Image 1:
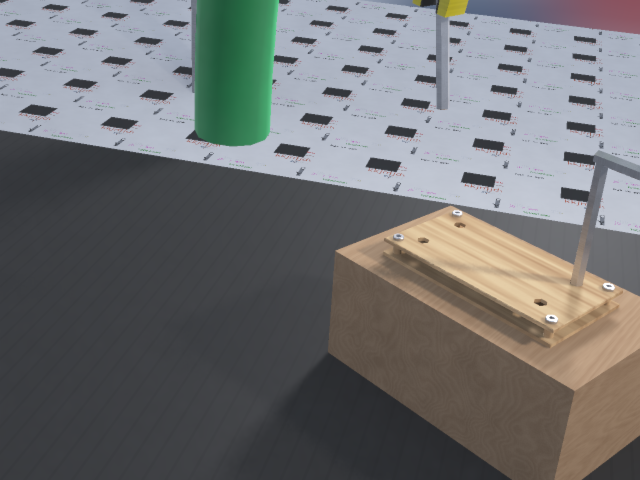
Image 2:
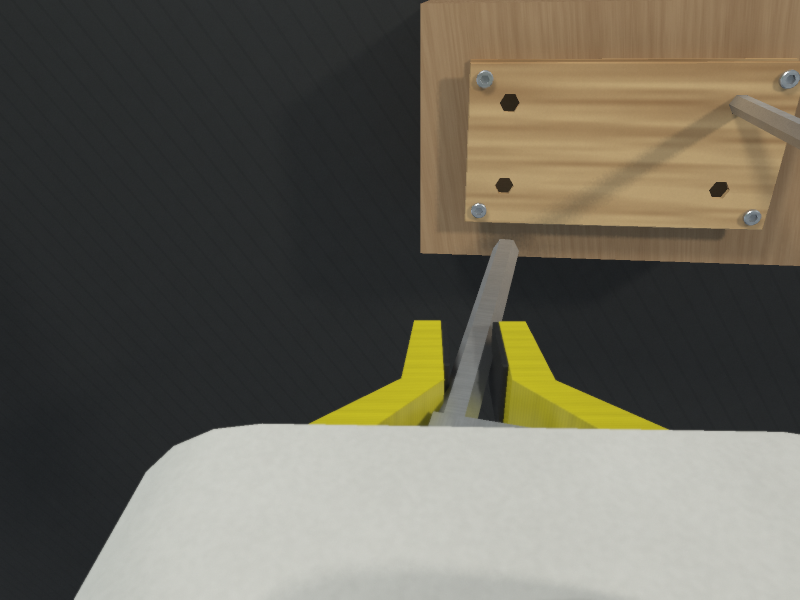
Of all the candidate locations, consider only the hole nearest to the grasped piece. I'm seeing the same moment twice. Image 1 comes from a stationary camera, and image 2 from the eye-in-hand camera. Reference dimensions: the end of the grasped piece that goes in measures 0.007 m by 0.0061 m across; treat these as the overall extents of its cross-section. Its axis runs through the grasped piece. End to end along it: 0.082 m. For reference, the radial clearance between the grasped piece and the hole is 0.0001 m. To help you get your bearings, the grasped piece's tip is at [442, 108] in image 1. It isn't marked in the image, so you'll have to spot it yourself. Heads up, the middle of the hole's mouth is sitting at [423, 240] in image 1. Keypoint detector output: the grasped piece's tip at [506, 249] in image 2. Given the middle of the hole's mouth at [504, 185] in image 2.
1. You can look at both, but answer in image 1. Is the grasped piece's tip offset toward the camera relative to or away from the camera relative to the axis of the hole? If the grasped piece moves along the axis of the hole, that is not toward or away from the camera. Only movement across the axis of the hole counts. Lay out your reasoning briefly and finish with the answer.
Image 1: leading end at [442, 108], hole at [423, 240]
Image 2: leading end at [506, 249], hole at [504, 185]
Let g be the gap along the axis, d the offset away from image 1's camera, and s the offset to the right in image 1
s ≈ 1.8 mm
In image 1 it looks 68.9 mm out along the axis: 0.88 g + 0.47 d = 68.9
In image 2 it looks 17.0 mm out along the axis: 0.3 g - 0.83 d - 0.48 s = 17.0
Solving: g = 75.3 mm, d = 5.7 mm
=> Away
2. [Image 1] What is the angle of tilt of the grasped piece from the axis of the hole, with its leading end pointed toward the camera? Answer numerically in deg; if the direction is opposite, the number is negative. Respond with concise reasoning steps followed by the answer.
If it were straight, the grasped piece would be seen about 70° from end-on
It's seen about 75° from end-on
Its rear end leans 75 - 70 = 5° away from the camera, so its leading end points toward the camera
=> 5
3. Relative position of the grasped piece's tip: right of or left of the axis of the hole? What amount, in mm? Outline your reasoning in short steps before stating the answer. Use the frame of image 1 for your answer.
Leading end at [442, 108], hole at [423, 240]
Gap along the axis ≈ 75.0 mm
Pushed straight in, it lands at [426, 236]
Its miss has a component of 3.3 px right
Scale that way ≈ 1.82 px/mm
Offset = 3.3 / 1.82 = 1.8 mm
=> 1.8 mm right
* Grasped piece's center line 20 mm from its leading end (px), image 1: [442, 70]
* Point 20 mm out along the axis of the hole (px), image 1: [427, 207]
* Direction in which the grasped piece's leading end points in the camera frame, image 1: [0.05, 0.92, 0.38]
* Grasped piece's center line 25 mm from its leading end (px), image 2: [494, 290]
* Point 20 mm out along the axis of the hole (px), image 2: [505, 202]
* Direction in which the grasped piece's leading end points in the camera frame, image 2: [0.26, -0.47, 0.84]
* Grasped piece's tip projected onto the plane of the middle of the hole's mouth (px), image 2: [499, 172]
